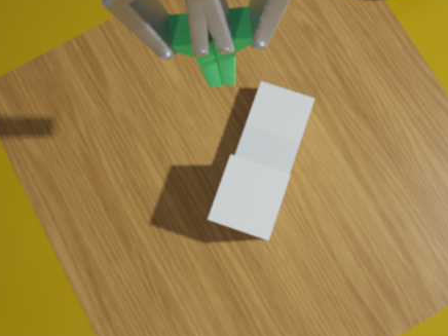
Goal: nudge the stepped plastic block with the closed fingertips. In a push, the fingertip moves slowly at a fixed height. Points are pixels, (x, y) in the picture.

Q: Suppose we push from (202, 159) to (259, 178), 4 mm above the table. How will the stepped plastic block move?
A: It slides along with almost no turn.
